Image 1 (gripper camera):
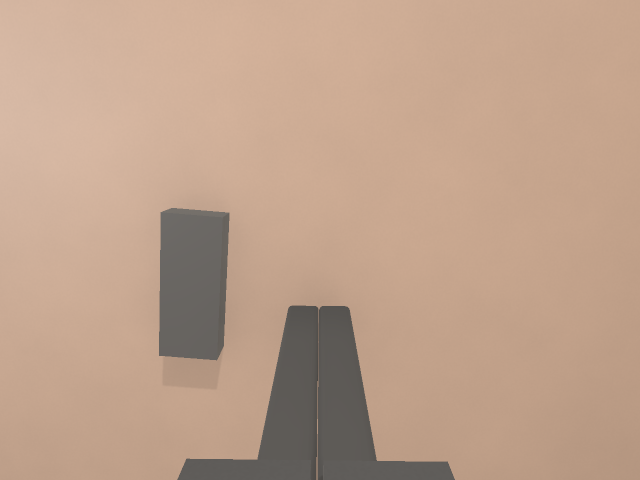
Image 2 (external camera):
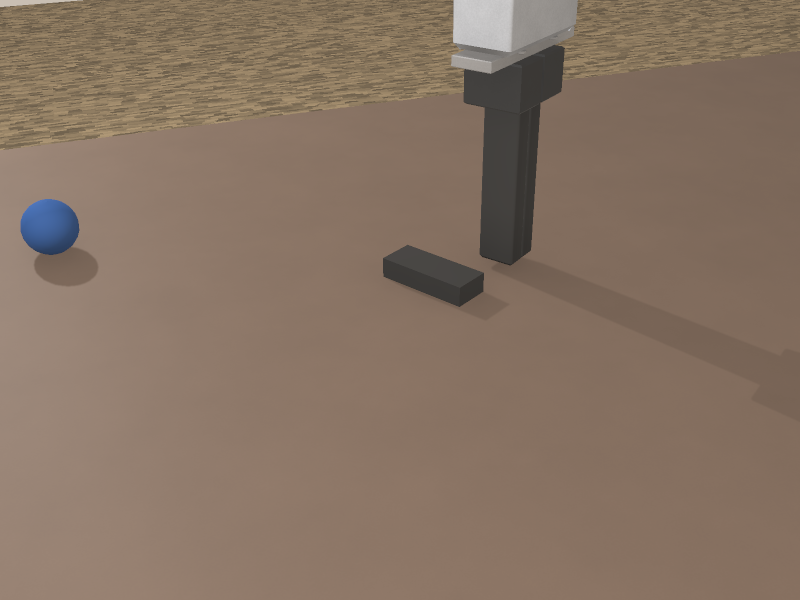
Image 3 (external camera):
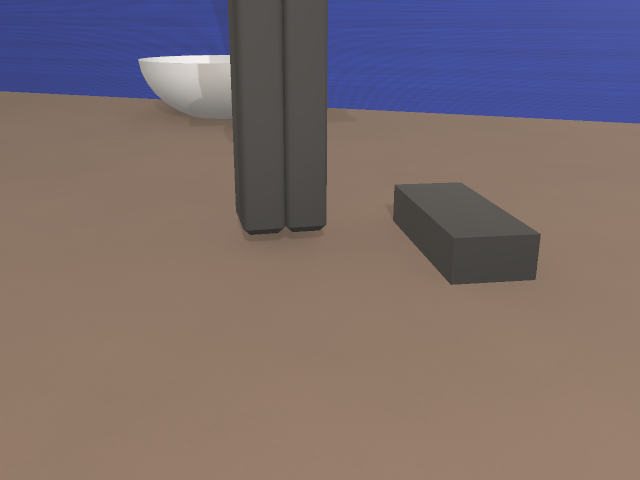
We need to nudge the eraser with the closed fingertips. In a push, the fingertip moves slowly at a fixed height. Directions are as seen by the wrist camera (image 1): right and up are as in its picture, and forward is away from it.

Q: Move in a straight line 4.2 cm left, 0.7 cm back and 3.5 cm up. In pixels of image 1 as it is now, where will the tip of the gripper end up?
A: (209, 242)

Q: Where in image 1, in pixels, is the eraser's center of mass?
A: (194, 283)

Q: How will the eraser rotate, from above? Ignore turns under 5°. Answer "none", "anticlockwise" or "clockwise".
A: anticlockwise
